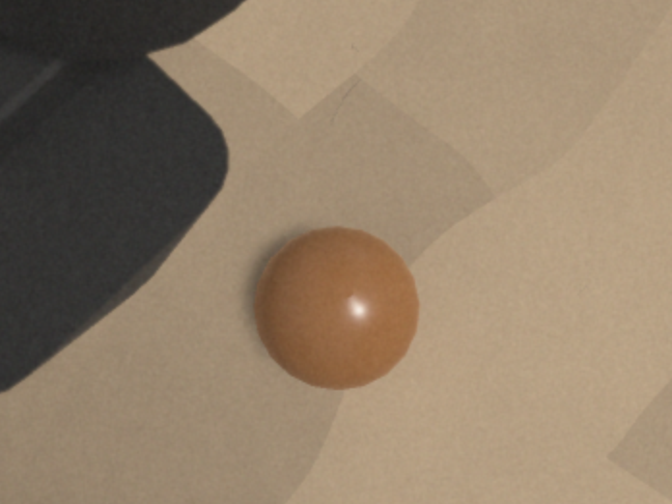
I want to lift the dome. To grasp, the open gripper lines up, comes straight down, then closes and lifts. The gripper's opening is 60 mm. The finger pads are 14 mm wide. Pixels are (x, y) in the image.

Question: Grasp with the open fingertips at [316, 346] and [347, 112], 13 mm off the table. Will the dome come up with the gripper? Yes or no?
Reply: No
